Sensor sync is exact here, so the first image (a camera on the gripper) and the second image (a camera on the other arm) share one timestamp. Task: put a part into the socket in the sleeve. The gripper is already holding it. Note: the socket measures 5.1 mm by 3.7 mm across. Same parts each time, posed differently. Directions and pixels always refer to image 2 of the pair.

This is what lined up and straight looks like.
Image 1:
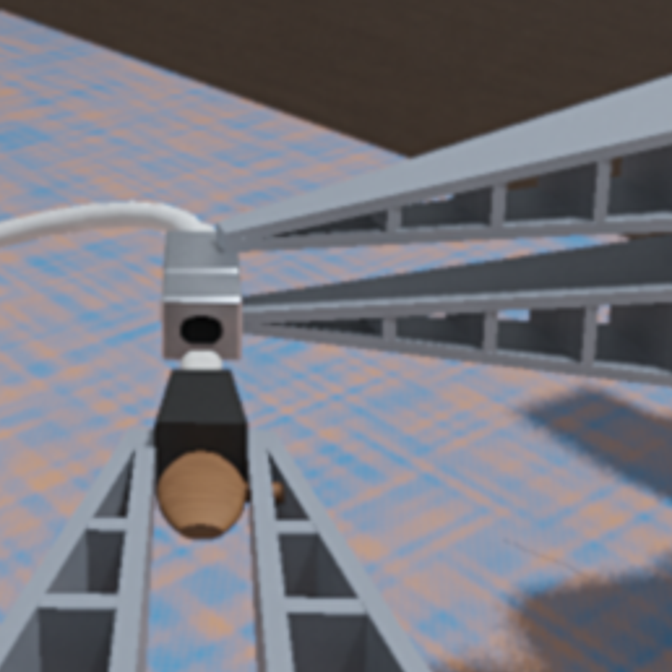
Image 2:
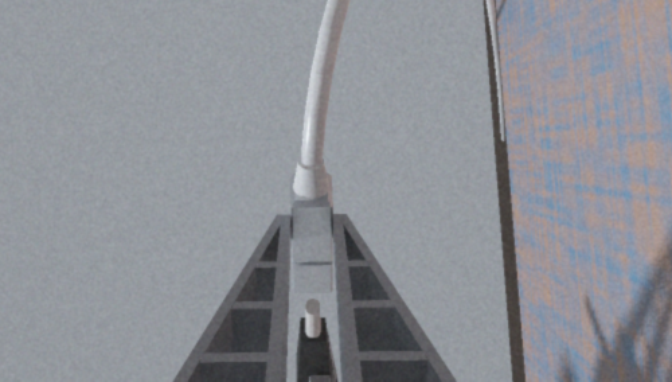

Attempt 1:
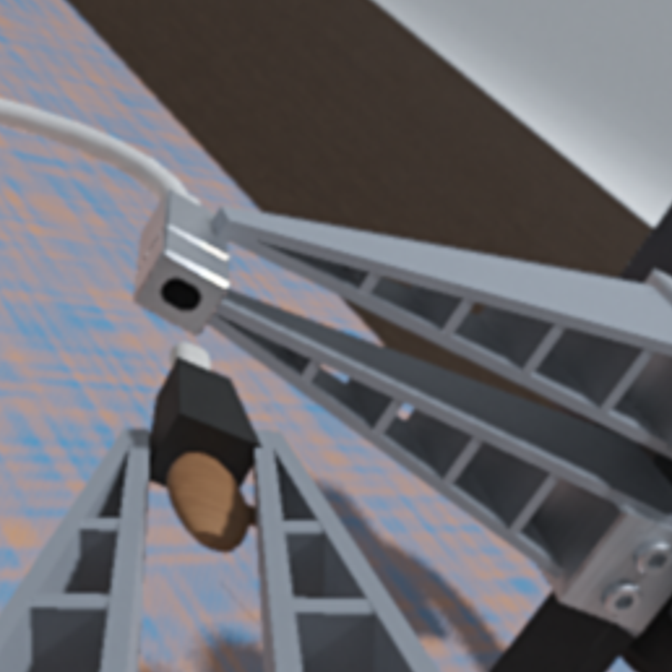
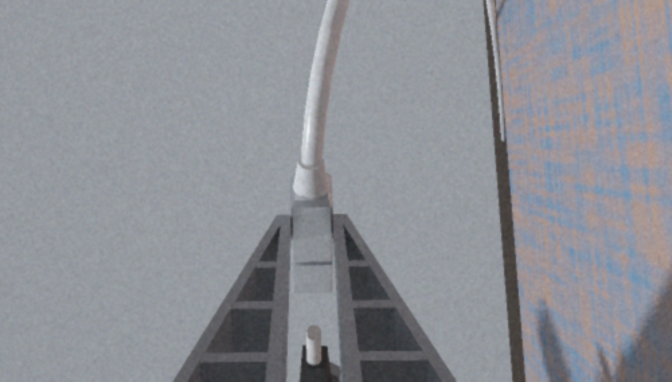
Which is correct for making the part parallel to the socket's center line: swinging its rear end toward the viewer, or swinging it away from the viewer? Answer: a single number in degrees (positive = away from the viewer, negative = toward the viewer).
+5

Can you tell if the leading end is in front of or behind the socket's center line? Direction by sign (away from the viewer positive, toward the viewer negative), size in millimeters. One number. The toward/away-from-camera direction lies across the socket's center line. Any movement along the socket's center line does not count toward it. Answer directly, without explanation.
-1.4

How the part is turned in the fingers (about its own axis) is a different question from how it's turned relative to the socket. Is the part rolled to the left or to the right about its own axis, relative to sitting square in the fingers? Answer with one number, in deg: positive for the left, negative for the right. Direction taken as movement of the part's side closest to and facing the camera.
-26

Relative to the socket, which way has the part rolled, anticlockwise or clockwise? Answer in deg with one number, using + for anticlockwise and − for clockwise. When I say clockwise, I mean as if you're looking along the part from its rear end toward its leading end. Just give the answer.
+4

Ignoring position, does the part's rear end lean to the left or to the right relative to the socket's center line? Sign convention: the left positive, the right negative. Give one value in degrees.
0

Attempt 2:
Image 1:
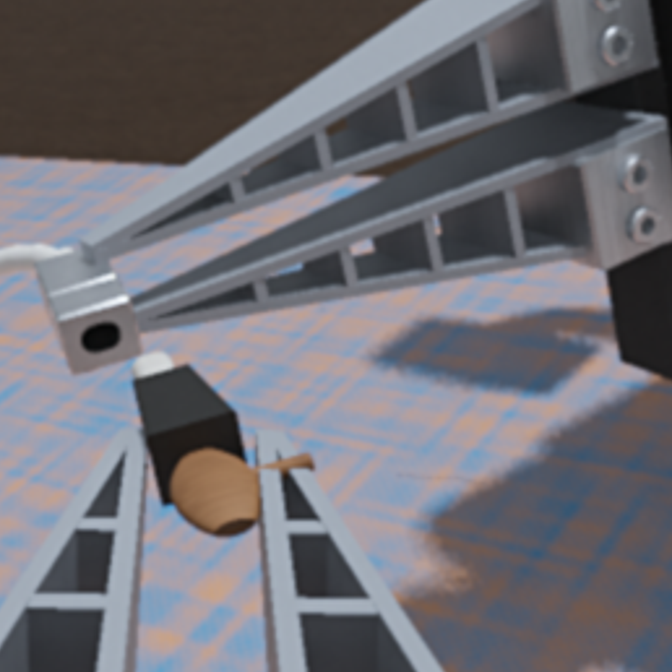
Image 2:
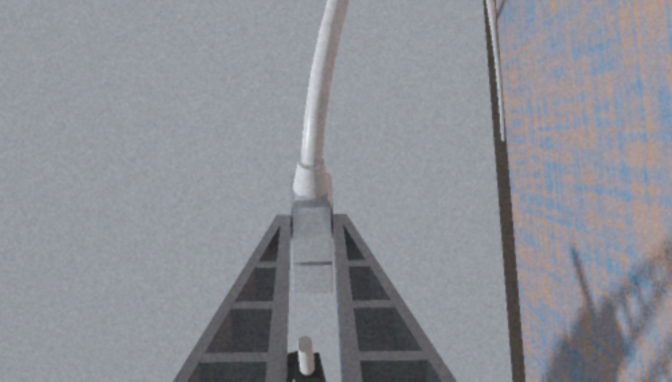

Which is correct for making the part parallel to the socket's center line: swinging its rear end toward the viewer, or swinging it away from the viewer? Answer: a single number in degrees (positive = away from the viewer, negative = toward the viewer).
0

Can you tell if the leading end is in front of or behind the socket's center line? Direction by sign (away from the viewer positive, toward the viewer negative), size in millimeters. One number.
-3.3

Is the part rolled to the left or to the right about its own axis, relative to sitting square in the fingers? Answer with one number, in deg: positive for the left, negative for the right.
+11

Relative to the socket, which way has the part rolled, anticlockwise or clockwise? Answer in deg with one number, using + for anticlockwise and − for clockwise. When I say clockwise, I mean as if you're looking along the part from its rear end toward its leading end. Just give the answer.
-1

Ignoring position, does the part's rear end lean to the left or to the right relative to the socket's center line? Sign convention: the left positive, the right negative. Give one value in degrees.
-3

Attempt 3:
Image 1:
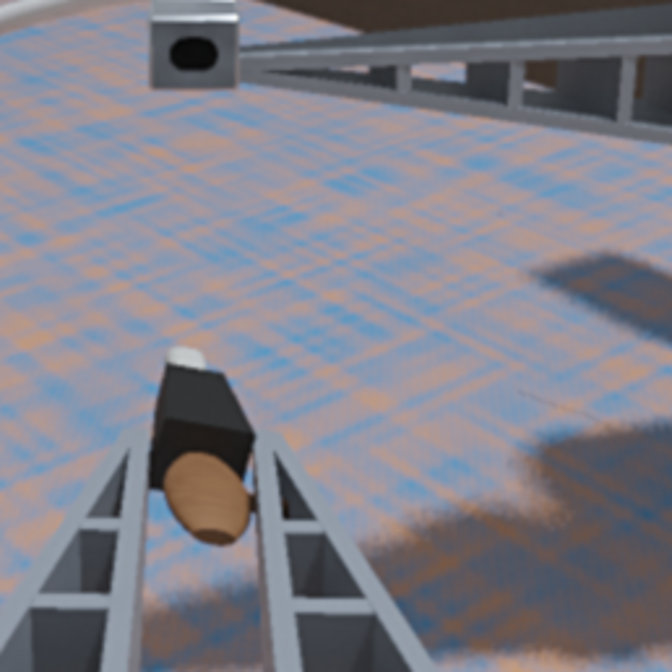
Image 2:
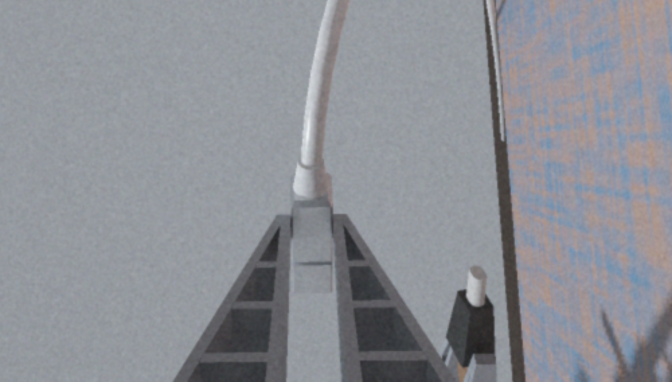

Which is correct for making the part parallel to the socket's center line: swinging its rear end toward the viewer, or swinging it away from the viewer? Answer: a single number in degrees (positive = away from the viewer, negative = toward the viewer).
+5

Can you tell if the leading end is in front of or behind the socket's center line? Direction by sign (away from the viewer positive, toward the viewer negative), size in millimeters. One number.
+6.4

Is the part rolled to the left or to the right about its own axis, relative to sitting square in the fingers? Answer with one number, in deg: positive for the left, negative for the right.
-13

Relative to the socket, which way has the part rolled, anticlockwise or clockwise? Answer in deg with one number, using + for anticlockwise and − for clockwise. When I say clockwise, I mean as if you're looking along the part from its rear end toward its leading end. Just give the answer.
-13

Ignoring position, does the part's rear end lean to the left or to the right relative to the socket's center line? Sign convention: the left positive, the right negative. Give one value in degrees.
-1
